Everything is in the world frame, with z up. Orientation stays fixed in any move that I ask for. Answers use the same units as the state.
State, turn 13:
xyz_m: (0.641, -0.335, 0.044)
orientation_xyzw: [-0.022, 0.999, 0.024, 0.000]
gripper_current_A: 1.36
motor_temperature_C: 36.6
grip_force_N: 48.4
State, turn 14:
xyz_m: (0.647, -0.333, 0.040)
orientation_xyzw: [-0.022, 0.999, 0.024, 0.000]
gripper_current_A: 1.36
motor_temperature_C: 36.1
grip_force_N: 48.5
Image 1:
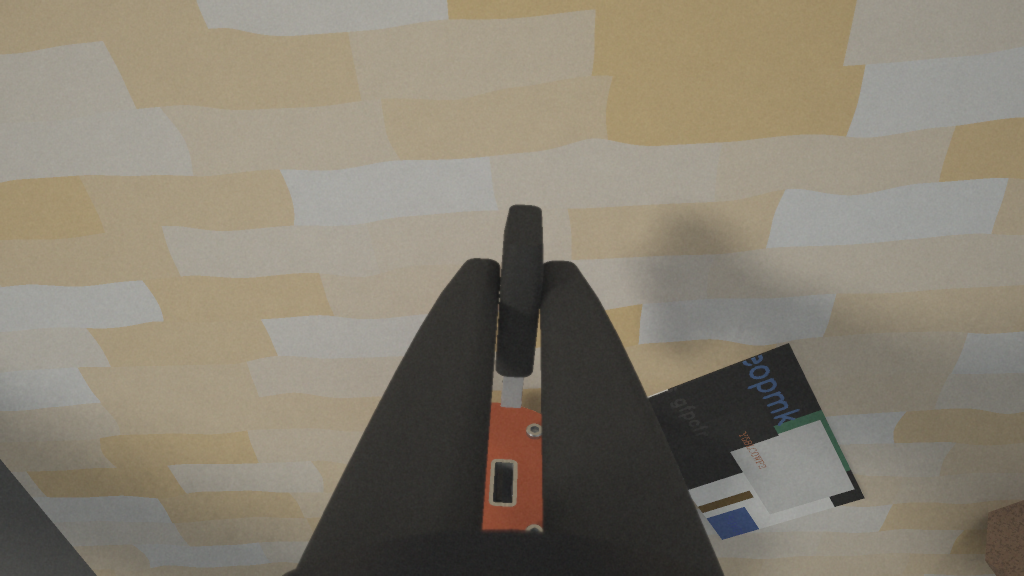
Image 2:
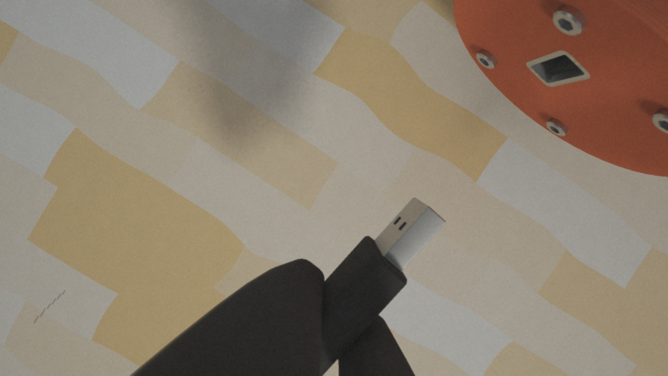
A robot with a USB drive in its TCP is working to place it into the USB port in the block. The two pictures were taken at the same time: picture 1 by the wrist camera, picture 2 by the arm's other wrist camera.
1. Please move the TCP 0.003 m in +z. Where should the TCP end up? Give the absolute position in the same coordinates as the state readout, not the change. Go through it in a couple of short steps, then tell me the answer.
Now at (0.647, -0.333, 0.040)
Move by (0.000, 0.000, 0.003)
x: 0.647 + 0.000 = 0.647
y: -0.333 + 0.000 = -0.333
z: 0.040 + 0.003 = 0.043
Answer: (0.647, -0.333, 0.043)
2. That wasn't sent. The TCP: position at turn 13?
(0.641, -0.335, 0.044)
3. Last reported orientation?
[-0.022, 0.999, 0.024, 0.000]
